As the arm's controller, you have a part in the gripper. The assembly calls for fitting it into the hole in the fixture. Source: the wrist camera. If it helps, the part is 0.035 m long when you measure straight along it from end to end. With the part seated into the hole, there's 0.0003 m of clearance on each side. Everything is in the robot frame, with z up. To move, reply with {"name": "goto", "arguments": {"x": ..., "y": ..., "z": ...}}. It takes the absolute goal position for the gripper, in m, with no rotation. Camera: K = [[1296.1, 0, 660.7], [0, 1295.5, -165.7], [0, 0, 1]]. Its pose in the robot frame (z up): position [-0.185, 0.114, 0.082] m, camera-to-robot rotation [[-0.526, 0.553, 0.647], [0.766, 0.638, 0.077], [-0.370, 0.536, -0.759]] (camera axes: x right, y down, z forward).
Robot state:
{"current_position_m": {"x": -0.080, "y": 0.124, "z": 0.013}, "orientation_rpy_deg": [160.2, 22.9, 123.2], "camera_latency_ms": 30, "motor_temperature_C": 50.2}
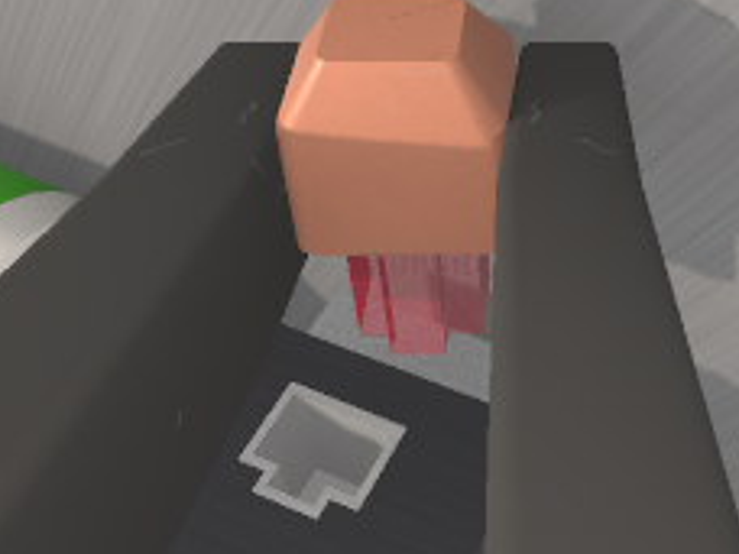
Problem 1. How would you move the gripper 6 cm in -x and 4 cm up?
{"name": "goto", "arguments": {"x": -0.140, "y": 0.124, "z": 0.053}}
